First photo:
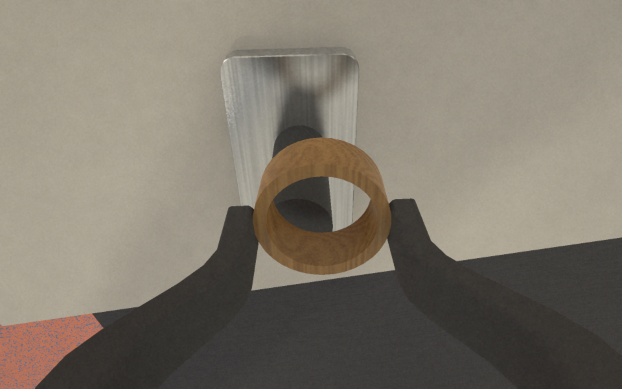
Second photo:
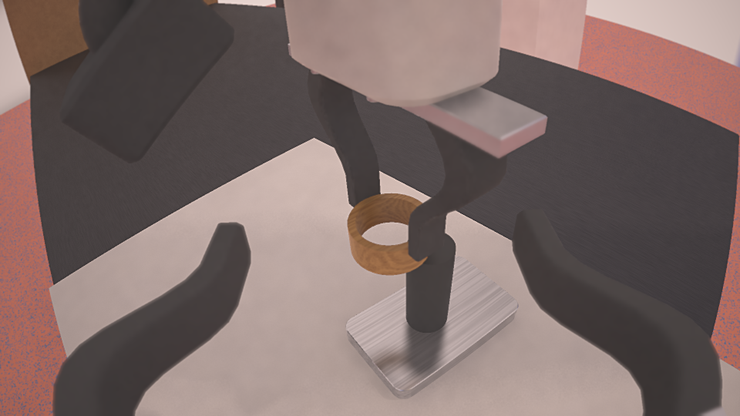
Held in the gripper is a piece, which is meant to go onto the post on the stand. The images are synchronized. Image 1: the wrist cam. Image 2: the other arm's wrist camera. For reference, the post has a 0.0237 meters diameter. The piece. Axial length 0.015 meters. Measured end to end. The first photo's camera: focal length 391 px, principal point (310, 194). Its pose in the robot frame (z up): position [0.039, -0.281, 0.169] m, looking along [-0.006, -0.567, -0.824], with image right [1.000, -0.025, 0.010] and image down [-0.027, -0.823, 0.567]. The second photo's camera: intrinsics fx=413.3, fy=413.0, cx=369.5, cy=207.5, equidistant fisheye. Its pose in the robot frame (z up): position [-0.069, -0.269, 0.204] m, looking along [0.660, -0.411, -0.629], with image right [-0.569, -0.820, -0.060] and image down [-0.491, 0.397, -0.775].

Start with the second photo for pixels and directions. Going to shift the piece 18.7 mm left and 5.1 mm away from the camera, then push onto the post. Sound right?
Not yet. That move goes the wrong way. Swing the piece's tail end 2° away from the camera, pivoting on its leading end. Shift the piece 18.7 mm right and 5.1 mm away from the camera. Then push it straight on.

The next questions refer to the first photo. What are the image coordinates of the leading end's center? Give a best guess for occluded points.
(321, 193)

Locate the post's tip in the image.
(297, 227)

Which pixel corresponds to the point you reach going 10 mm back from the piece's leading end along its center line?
(321, 213)

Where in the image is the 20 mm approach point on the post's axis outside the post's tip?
(296, 270)

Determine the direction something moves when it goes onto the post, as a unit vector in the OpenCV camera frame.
[-0.01, -0.57, 0.82]

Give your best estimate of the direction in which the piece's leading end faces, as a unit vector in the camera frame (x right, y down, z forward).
[0.02, -0.55, 0.84]

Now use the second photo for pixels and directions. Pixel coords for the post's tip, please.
(431, 246)

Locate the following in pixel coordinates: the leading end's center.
(390, 244)

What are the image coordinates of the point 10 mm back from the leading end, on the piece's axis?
(390, 228)

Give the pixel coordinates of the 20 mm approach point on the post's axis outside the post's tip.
(432, 214)

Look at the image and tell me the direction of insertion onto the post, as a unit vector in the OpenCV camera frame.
[0.06, 0.78, 0.63]

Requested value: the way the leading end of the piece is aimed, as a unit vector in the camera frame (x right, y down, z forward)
[0.07, 0.75, 0.66]

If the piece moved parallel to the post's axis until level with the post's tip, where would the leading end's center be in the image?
(391, 253)

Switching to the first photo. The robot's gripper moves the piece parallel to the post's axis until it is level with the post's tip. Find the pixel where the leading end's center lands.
(320, 182)

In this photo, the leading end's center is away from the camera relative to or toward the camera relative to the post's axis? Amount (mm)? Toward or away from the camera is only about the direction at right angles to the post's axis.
Toward, 17.8 mm
